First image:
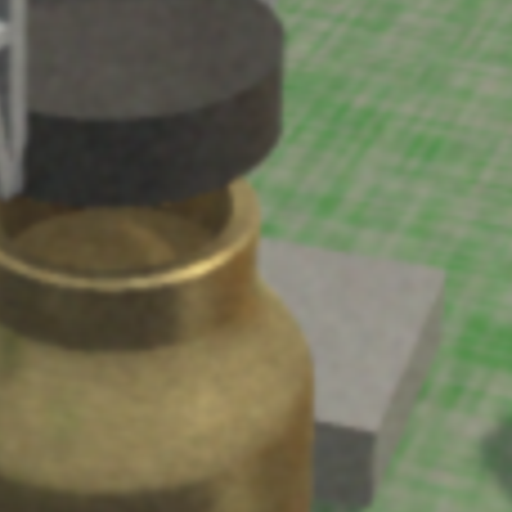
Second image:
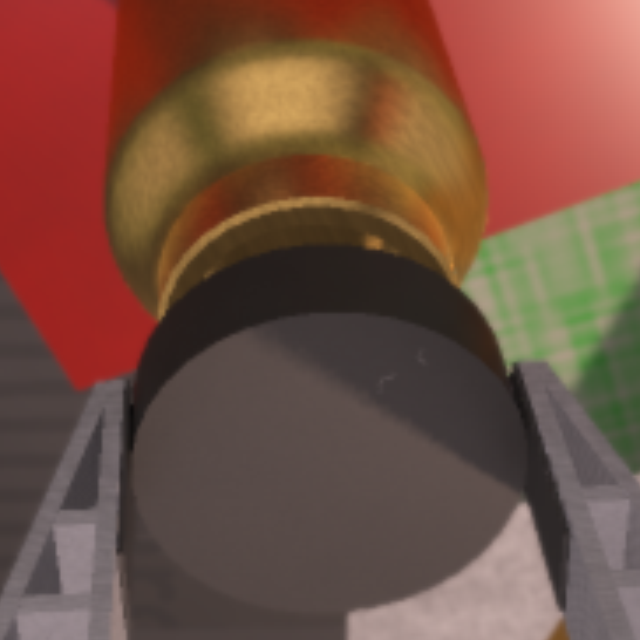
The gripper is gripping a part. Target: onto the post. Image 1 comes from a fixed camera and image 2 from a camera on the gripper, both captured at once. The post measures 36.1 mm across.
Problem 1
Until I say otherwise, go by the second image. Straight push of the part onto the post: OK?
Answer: Yes. It's lined up and straight, so guide it straight on.
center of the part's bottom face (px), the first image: (113, 122)
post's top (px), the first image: (114, 204)
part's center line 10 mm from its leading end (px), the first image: (112, 48)
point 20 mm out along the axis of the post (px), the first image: (112, 60)
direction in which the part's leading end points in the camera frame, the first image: [-0.04, 0.85, 0.52]
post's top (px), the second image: (310, 329)
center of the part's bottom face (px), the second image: (319, 395)
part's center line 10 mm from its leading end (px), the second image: (327, 459)
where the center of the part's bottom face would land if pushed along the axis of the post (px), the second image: (310, 329)
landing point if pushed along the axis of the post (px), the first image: (114, 204)
